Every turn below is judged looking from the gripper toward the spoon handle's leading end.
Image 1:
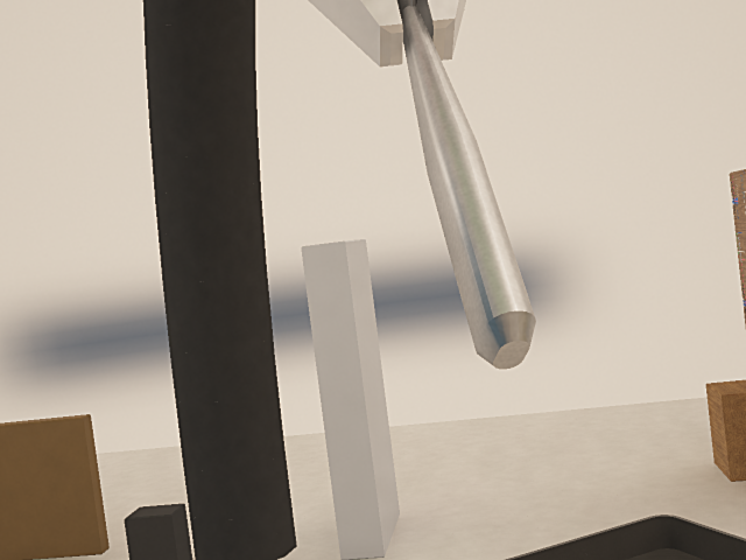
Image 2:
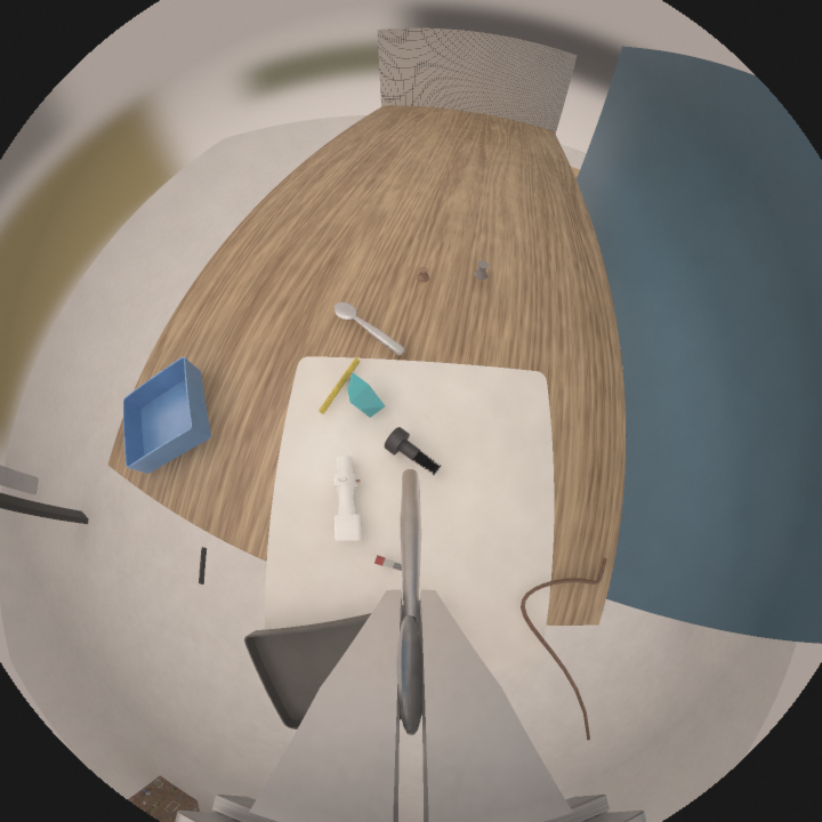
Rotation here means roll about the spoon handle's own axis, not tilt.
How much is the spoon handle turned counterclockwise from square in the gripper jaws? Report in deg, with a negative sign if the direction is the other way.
10
